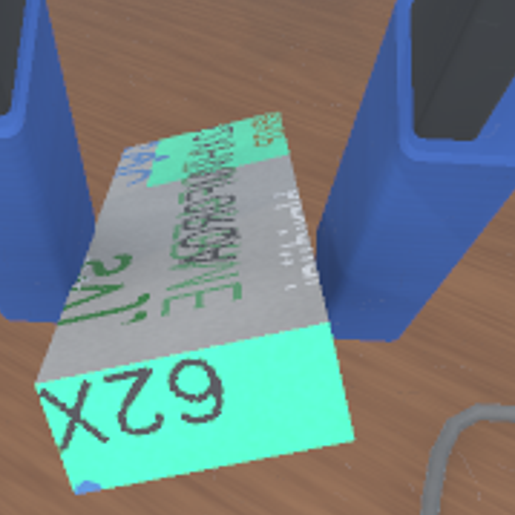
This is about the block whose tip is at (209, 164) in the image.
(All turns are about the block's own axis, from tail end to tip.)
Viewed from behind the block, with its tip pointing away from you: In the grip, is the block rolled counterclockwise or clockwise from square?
Counterclockwise
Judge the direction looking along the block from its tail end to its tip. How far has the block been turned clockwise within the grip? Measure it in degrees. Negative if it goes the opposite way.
-17.0
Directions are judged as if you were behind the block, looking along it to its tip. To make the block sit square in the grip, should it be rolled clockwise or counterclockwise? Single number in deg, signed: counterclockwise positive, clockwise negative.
-17.0
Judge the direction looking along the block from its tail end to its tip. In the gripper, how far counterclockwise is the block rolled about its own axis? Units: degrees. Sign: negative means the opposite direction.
17.0
